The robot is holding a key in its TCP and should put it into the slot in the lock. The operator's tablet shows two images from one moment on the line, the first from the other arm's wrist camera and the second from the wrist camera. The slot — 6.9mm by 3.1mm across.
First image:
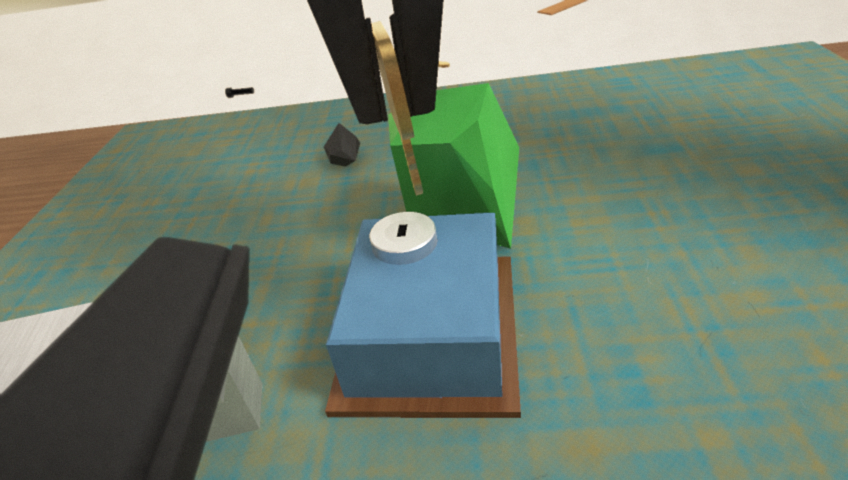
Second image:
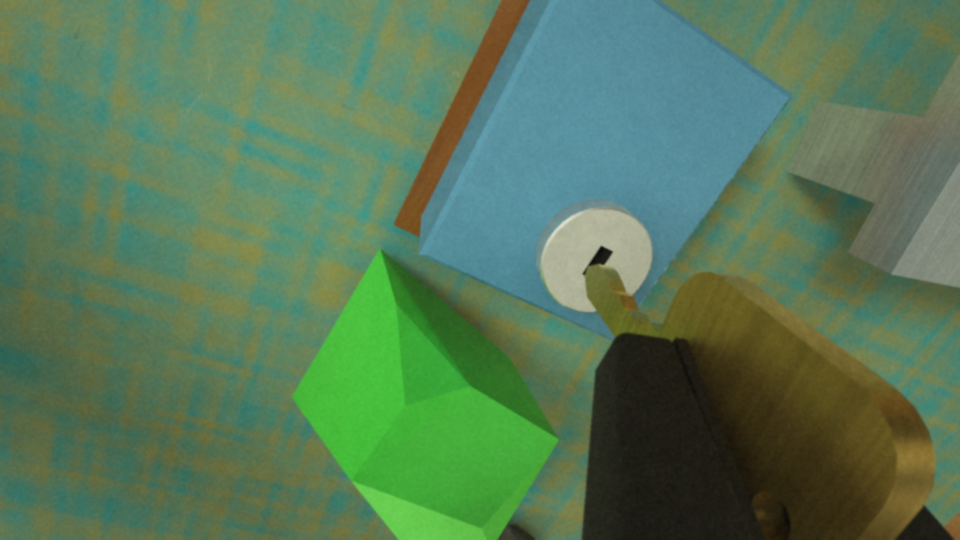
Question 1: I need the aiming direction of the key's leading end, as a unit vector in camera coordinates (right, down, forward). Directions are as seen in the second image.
[-0.16, -0.46, 0.87]
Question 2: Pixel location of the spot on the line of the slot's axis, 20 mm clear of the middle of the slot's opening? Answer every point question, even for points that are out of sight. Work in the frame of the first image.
(392, 180)
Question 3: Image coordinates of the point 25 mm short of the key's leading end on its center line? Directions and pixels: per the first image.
(401, 120)
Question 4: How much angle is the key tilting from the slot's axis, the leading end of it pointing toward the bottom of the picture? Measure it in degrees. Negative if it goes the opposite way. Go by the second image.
-2
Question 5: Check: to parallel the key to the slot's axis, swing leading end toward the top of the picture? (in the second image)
No
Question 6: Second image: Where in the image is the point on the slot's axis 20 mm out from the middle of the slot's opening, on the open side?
(634, 312)
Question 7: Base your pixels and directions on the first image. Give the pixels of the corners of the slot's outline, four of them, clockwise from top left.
(398, 224), (407, 224), (405, 236), (396, 237)
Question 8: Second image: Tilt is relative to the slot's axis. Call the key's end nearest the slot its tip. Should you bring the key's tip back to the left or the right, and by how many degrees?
The right, 4°
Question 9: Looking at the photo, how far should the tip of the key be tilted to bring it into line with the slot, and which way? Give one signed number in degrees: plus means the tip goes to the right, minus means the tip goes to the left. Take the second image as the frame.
4°
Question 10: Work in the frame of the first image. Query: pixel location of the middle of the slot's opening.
(402, 230)
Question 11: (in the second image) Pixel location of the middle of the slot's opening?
(597, 262)
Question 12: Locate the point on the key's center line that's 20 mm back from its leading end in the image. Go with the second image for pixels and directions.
(648, 342)
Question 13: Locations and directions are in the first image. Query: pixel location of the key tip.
(419, 192)
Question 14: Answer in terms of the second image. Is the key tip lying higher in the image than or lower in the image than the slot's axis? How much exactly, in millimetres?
5.5 mm higher
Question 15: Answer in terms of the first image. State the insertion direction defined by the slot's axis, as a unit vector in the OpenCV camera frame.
[0.13, 0.78, 0.61]
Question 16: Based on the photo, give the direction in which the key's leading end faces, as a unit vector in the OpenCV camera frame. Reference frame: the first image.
[0.21, 0.78, 0.59]
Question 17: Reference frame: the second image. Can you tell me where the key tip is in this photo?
(592, 272)
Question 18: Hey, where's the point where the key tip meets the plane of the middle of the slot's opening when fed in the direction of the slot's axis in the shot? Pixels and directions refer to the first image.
(425, 232)
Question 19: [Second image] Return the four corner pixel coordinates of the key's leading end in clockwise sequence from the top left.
(587, 266), (601, 268), (597, 278), (584, 276)
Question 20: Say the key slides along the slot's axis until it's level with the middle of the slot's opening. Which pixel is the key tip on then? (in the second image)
(568, 237)
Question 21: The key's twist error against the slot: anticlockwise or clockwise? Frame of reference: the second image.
The twist error is anticlockwise.
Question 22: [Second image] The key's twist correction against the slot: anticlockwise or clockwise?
The twist correction is clockwise.
